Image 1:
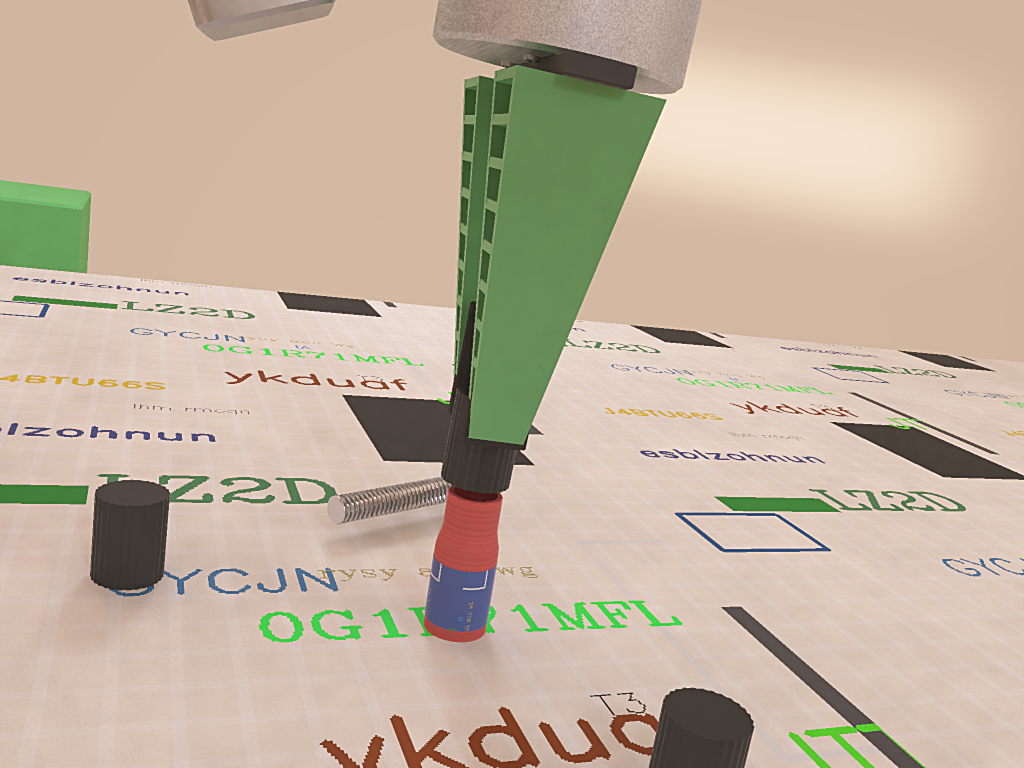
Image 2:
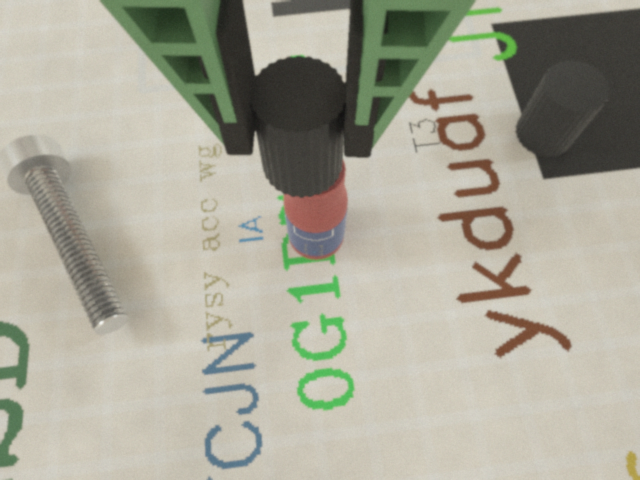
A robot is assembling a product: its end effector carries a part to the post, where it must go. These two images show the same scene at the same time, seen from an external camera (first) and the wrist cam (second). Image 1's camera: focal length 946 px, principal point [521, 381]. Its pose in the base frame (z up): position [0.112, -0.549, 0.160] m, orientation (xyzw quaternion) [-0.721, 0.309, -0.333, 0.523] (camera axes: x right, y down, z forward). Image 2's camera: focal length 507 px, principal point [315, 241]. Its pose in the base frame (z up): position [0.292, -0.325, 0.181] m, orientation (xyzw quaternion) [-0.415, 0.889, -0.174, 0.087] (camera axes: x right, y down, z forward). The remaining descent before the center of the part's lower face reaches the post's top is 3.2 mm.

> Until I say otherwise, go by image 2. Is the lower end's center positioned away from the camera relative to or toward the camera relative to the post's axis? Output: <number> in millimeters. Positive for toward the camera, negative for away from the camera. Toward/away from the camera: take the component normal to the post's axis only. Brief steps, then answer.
Image 2: lower end at [302, 162], post at [314, 168]
Image 1: lower end at [475, 480], post at [475, 492]
Let g be the gap along the axis, d the offset away from image 2's camera, and s the offset to the right in image 2
s ≈ -3.6 mm
In image 2 it looks 1.7 mm out along the axis: 0.51 g + 0.86 d + 0.02 s = 1.7
In image 1 it looks 4.2 mm out along the axis: 0.94 g + 0.1 d - 0.33 s = 4.2
Solving: g = 3.2 mm, d = 0.2 mm
=> -0.2
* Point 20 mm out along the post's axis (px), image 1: [484, 436]
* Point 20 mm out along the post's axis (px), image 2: [314, 129]
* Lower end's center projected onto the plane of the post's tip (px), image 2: [302, 168]
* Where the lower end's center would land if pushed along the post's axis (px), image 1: [473, 488]

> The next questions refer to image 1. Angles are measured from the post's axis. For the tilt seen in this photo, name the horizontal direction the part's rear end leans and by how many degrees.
Right, 2°

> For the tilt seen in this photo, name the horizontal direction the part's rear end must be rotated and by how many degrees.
Left, 2°

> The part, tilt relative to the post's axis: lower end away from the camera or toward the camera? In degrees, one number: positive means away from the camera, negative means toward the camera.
-1
